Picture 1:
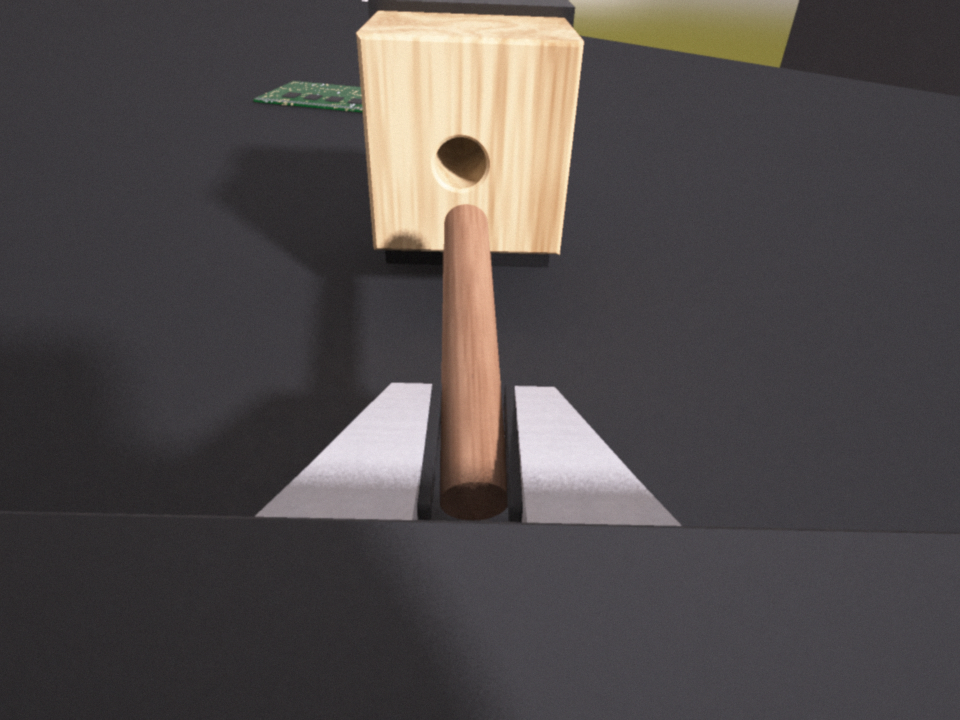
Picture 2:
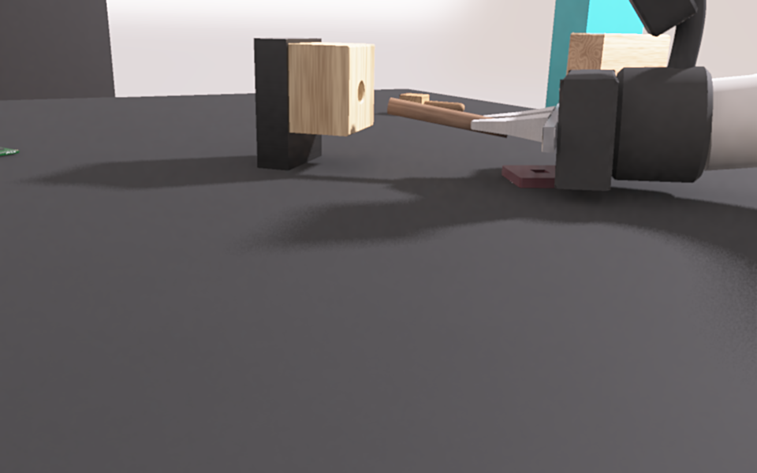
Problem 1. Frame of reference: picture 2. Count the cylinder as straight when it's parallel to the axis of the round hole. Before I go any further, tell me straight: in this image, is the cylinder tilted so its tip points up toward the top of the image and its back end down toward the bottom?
Yes
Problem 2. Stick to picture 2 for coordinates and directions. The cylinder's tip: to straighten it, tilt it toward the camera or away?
Away, by 3°.
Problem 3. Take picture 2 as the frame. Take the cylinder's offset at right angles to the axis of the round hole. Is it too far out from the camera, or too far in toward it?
Too far out from the camera, 2.5 mm.
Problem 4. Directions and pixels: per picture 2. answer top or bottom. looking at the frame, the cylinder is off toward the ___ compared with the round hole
bottom
